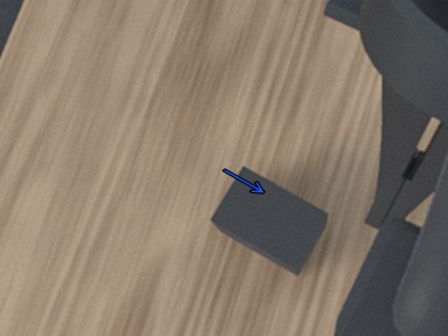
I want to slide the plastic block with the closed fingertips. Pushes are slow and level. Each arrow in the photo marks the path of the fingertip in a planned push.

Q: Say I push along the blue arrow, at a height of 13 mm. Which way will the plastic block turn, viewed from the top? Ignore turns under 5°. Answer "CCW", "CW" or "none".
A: CW
